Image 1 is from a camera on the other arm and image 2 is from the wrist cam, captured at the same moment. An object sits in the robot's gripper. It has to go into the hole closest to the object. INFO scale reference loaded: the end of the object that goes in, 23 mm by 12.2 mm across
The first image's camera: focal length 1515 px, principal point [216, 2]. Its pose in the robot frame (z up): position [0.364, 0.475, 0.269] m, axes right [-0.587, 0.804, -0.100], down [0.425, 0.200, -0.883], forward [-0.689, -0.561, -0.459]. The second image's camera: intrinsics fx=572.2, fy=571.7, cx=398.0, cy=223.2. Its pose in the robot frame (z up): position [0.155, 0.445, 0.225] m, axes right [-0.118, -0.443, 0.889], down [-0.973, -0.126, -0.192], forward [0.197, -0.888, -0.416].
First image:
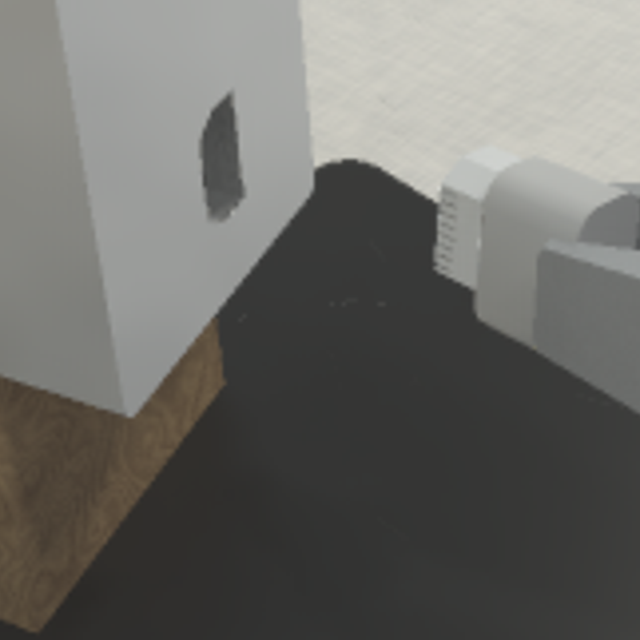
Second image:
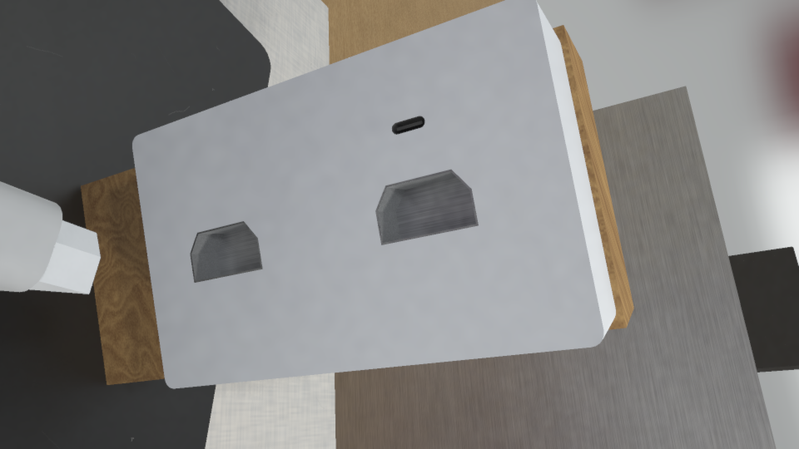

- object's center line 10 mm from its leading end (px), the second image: [13, 247]
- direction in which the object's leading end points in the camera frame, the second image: [0.43, 0.33, 0.84]
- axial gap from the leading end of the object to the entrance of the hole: 46.5 mm
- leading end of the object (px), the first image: [460, 215]

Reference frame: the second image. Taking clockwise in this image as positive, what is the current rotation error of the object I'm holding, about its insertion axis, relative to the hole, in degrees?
+11.1°

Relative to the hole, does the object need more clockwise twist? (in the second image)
No.
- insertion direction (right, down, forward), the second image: [0.42, 0.00, 0.91]
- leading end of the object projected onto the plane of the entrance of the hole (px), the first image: [221, 162]
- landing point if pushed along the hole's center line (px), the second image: [223, 251]
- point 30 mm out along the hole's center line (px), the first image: [371, 196]

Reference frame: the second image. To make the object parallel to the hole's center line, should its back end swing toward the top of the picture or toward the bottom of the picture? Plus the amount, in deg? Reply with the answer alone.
19.5° down

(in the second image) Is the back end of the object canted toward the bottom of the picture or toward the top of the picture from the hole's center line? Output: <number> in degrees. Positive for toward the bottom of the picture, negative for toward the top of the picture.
-19.5
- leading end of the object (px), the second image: [62, 261]
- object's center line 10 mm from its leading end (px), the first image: [507, 237]
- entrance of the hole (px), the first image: [221, 162]
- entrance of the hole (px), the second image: [223, 251]
